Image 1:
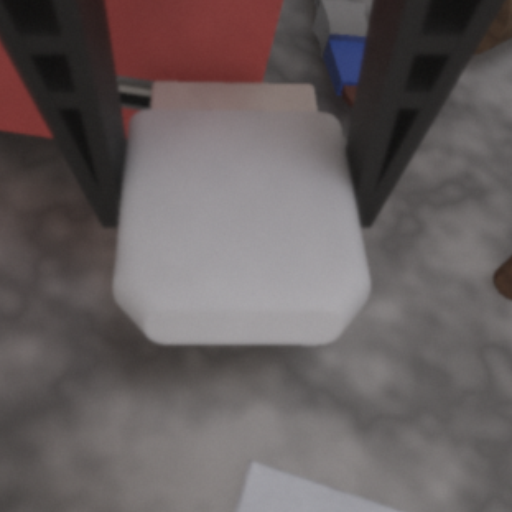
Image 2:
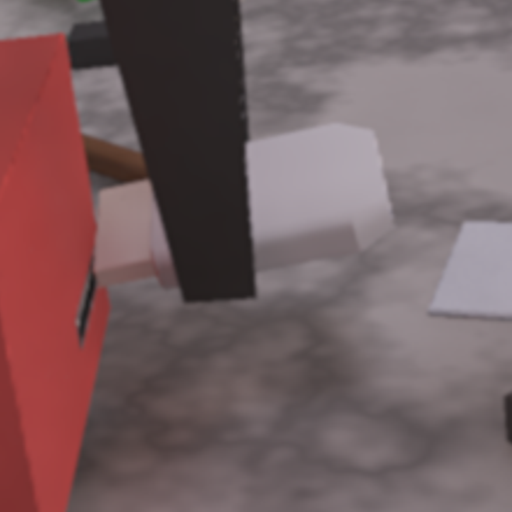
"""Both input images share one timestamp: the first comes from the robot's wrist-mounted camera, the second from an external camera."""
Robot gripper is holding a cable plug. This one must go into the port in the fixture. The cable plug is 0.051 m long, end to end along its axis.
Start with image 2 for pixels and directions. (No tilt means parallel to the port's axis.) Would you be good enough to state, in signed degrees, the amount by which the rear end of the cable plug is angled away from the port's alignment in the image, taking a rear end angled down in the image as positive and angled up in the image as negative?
-8°

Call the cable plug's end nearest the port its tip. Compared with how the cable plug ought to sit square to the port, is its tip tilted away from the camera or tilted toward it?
Away from the camera

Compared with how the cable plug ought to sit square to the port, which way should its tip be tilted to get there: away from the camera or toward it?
Toward it

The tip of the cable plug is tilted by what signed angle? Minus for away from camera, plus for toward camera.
-2°

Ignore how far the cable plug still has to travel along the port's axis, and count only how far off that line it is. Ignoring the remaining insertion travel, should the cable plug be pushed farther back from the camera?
No.

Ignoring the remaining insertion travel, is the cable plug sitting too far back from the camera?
Yes.

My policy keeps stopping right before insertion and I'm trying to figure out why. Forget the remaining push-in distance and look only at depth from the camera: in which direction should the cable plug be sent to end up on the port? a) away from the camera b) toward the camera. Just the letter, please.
b

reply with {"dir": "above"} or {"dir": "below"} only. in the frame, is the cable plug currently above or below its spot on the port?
{"dir": "above"}

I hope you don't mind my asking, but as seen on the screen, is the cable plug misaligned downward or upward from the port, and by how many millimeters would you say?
Upward, 10.4 mm
